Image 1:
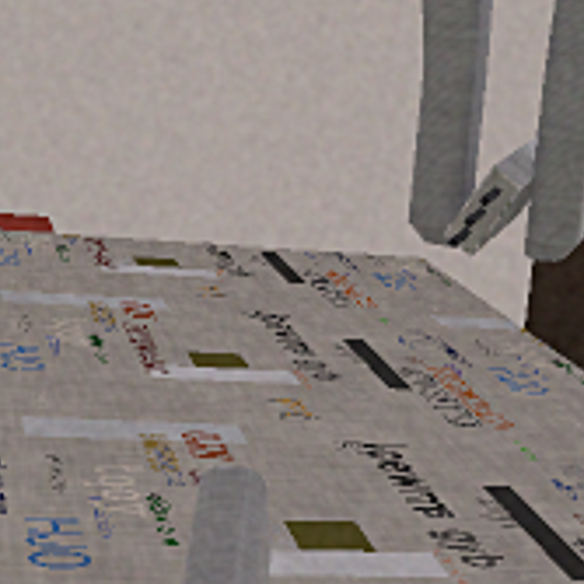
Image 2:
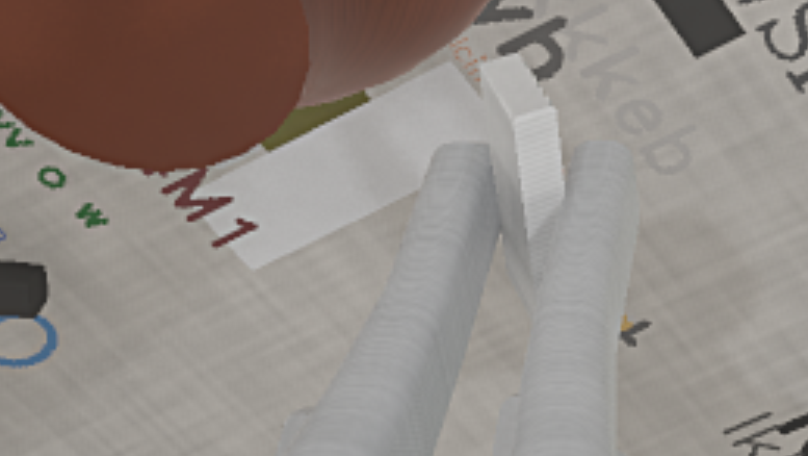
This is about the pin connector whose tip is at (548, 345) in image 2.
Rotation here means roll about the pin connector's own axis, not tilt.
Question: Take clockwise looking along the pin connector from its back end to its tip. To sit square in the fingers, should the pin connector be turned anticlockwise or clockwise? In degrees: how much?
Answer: clockwise, 30°
